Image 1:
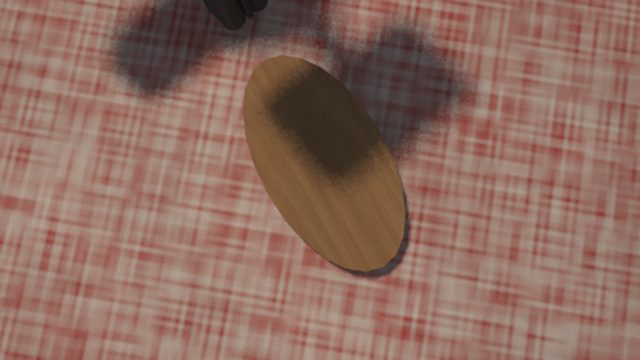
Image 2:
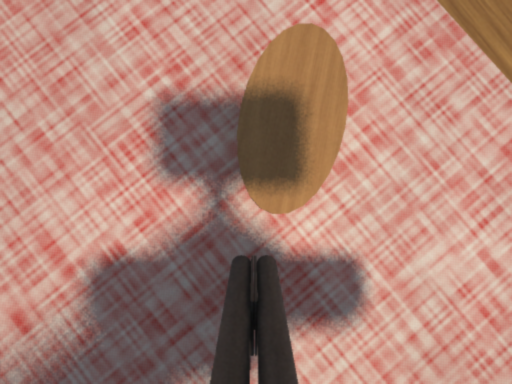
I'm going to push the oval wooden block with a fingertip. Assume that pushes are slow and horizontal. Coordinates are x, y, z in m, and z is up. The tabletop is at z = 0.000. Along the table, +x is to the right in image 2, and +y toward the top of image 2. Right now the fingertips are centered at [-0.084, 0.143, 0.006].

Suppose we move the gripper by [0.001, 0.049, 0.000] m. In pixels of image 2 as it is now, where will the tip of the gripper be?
[256, 176]

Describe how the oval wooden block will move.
It slides, and turns clockwise by about 5° (seen from above).
